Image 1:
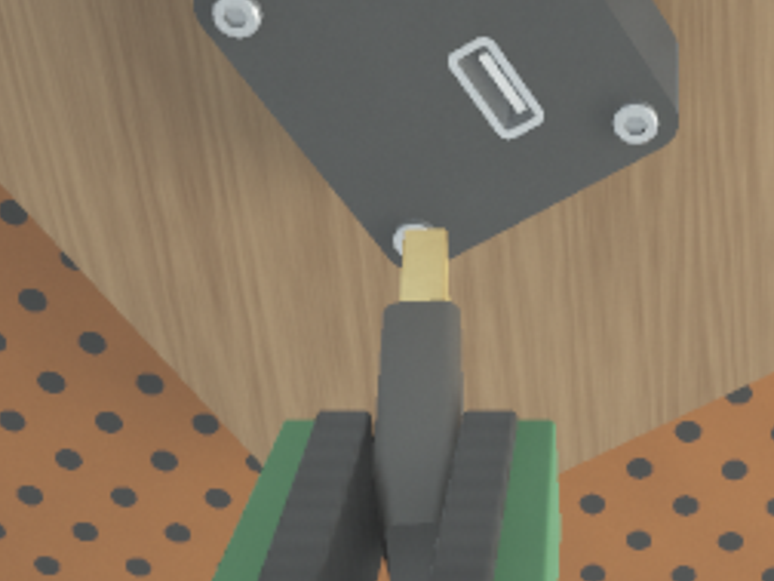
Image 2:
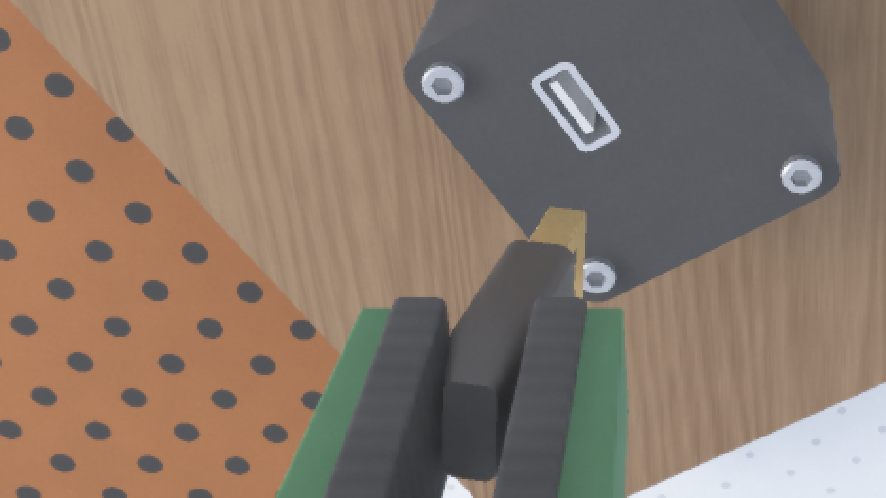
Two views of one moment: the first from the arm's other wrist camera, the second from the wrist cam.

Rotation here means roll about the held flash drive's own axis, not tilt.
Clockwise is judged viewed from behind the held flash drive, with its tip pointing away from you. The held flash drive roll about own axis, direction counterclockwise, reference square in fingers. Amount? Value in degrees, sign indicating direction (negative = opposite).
-4

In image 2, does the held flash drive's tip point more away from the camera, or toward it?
Away

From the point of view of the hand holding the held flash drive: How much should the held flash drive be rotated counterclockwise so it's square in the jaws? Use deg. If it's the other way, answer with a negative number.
4
